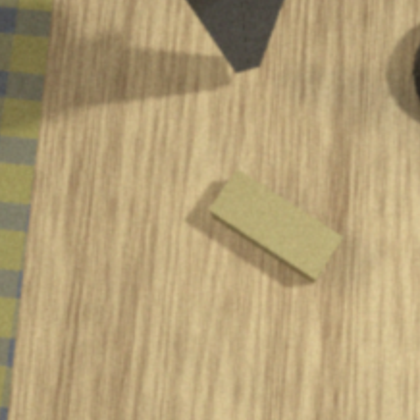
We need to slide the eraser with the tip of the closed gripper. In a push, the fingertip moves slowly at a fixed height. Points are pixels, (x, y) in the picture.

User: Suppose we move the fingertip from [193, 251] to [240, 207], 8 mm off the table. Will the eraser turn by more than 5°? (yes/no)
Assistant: yes
